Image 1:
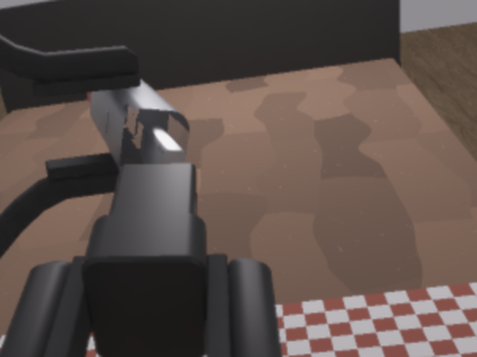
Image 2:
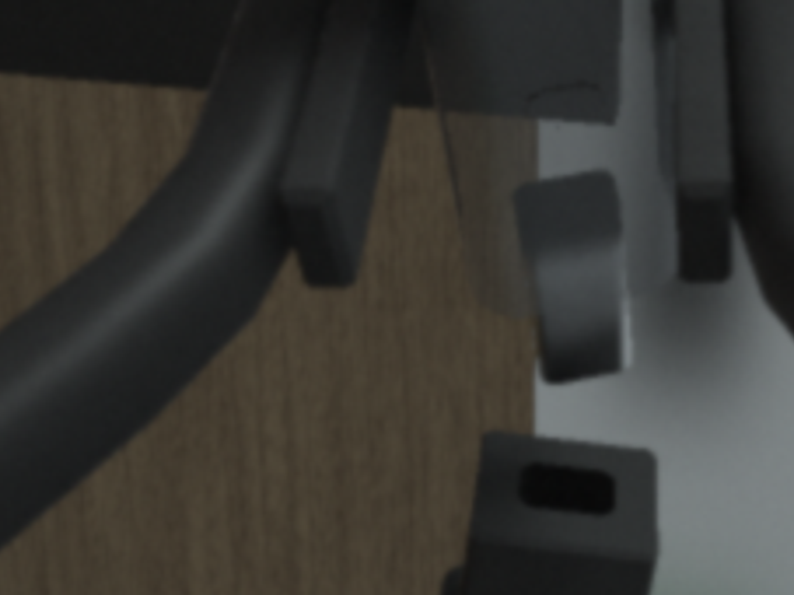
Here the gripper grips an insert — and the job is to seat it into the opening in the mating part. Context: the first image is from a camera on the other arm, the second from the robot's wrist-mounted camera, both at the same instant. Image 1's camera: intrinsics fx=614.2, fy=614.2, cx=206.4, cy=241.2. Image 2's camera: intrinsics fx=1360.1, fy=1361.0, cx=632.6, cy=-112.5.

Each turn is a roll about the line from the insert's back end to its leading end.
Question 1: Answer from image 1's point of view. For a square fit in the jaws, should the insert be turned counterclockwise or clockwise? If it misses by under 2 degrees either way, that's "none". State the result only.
Counterclockwise
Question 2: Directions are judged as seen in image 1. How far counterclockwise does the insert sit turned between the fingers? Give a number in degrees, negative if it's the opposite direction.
-12
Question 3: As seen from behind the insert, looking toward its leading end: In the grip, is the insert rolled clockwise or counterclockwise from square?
Counterclockwise
